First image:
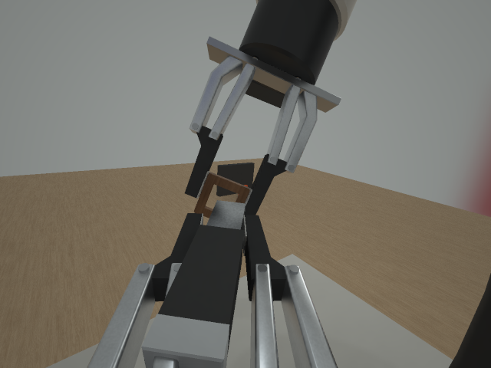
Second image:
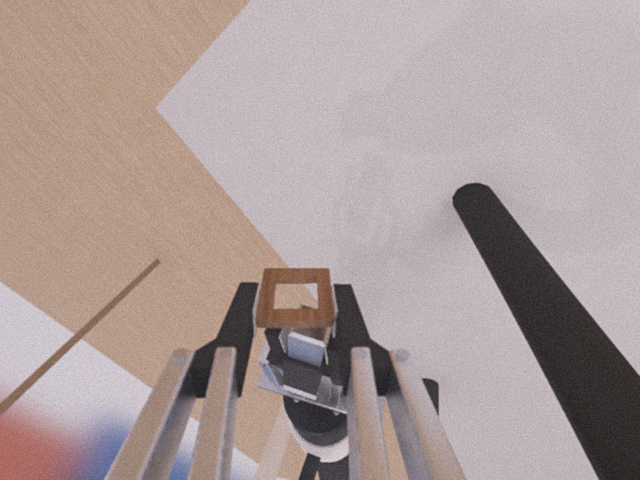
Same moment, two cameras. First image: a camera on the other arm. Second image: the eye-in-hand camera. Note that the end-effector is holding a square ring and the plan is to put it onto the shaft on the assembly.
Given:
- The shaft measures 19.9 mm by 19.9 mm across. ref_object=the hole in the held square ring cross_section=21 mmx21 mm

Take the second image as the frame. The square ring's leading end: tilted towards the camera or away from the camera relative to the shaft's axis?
towards
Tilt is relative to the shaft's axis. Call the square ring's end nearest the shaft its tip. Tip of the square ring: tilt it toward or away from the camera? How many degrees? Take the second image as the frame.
Away, 13°
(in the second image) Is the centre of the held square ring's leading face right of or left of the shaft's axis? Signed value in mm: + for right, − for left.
-9.4
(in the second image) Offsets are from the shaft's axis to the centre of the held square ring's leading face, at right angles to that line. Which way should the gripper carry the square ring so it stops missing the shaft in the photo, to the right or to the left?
It should carry it to the right.
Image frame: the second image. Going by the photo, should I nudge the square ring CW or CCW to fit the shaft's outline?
Nudge it 18° CW.
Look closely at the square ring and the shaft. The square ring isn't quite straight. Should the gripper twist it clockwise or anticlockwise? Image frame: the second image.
clockwise
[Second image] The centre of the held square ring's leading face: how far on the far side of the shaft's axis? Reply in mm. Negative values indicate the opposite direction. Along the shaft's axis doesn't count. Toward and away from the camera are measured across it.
+3.8
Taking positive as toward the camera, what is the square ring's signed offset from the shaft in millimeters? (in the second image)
-3.8 mm
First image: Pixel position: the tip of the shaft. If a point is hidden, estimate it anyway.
(230, 212)
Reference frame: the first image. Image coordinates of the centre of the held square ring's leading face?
(221, 201)
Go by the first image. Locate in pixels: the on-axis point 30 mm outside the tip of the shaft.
(236, 193)
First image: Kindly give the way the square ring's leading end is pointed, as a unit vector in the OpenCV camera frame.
[0.03, 0.24, -0.97]
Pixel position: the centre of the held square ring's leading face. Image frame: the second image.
(296, 298)
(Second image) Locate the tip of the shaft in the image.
(312, 322)
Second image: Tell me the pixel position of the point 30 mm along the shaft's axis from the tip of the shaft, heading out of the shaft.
(316, 293)
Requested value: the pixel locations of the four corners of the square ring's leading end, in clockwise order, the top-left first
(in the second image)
(264, 274), (328, 274), (334, 327), (255, 328)
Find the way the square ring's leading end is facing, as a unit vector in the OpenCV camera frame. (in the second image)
[-0.03, 0.81, 0.59]
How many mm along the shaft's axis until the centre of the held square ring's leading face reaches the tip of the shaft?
17.0 mm
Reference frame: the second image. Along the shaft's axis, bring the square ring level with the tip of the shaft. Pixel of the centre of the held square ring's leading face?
(295, 314)
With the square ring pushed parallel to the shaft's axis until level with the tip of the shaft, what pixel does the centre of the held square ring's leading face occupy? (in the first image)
(217, 212)
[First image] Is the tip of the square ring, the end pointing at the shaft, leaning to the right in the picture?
Yes
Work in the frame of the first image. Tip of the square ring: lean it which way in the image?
Left
